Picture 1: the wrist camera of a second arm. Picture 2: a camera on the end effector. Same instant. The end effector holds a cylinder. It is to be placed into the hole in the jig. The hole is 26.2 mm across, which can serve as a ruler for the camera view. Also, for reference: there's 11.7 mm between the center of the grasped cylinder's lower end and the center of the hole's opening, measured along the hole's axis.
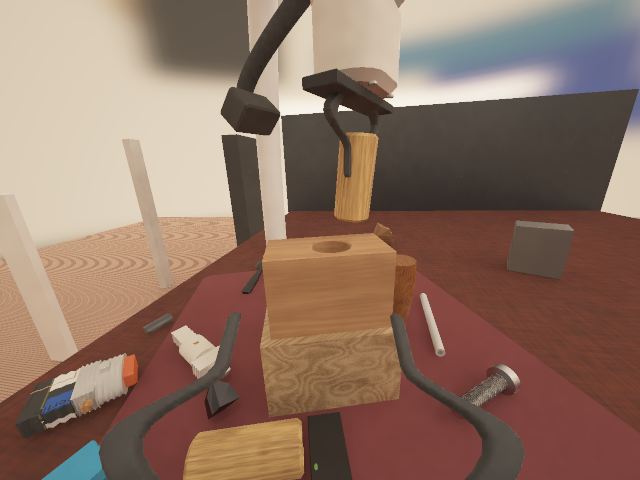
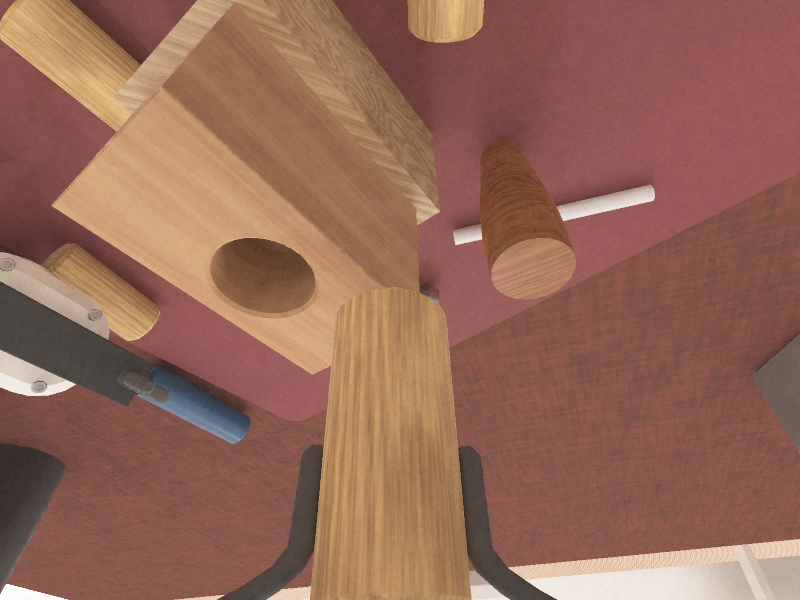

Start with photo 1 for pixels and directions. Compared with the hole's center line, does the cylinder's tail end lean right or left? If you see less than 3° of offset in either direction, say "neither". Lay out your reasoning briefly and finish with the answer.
Leading end at (351, 218)
50 mm back along its center line: (357, 148)
If it were straight, that would be at (351, 148)
The difference has a component of 6.6 px right
At about 1.46 px/mm, that's 6.6 / 1.46 = 4.5 mm
Its tail end leans asin(4.5 / 50) = 5° that way, so its leading end points left
Final answer: right
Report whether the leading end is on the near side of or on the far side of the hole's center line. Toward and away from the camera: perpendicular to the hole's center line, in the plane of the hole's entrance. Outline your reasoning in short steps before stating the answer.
Photo 1: leading end at (351, 218), hole at (330, 245)
Photo 2: leading end at (390, 317), hole at (262, 281)
Let g be the gap along the axis, d the offset away from photo 1's camera, and s the offset to the right in photo 1
s ≈ 14.4 mm
In photo 1 it looks 20.2 mm out along the axis: 0.95 g + 0.32 d - 0.02 s = 20.2
In photo 2 it looks -0.1 mm out along the axis: 0.72 g - 0.52 d + 0.46 s = -0.1
Solving: g = 11.7 mm, d = 29.2 mm
Final answer: far side
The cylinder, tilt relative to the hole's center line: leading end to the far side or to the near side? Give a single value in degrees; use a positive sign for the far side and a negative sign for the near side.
2
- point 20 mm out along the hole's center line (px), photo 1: (330, 215)
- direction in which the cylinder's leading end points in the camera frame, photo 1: [-0.05, 0.94, 0.33]
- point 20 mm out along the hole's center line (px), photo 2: (244, 343)
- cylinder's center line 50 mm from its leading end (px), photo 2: (390, 554)
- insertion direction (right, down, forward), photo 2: [0.00, -0.73, 0.69]
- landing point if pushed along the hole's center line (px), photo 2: (391, 282)
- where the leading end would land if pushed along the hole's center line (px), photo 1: (350, 233)
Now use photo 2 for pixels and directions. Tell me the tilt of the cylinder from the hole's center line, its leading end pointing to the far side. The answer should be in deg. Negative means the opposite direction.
-5
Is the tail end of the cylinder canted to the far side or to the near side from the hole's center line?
far side
